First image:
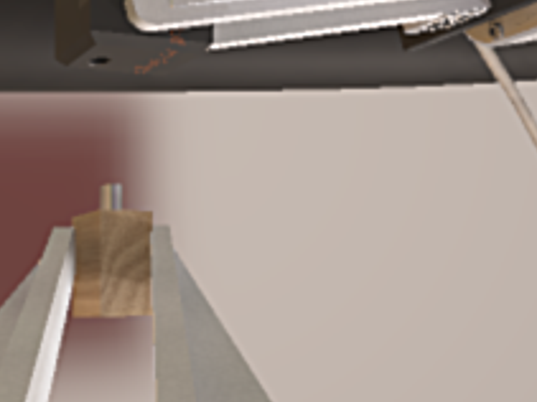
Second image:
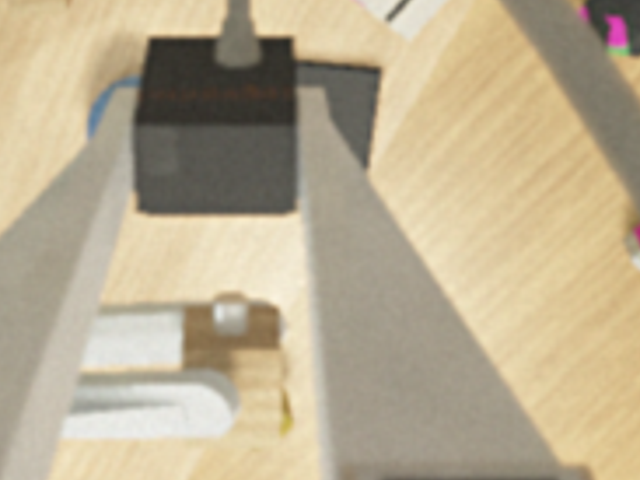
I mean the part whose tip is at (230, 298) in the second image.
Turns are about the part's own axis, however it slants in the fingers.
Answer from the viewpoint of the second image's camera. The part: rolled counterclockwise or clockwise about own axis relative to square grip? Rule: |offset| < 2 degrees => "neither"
counterclockwise
